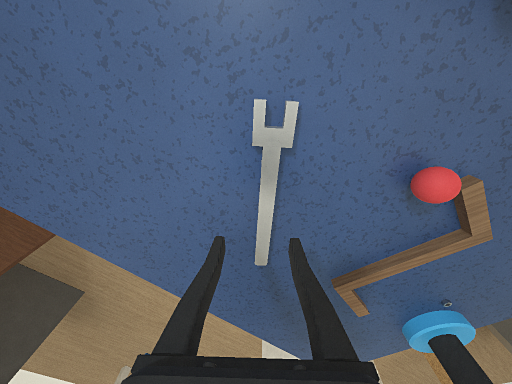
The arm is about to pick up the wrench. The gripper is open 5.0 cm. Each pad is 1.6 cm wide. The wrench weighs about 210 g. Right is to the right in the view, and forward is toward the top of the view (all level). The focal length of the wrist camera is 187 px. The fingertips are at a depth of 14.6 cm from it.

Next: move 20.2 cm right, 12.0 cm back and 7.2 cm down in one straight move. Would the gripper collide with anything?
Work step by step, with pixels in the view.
Path of the gripper's tip: (257, 244) to (399, 270)
Height above the table: 5.4 cm to -1.9 cm
After 14.4 cm, a finger hits the Z-shaped part at (383, 269).
Answer: Yes.

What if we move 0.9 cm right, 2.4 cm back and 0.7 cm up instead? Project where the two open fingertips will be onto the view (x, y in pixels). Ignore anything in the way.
(236, 272) and (298, 274)

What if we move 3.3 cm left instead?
(183, 243) and (246, 244)

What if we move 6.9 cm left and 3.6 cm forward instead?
(122, 204) and (193, 206)
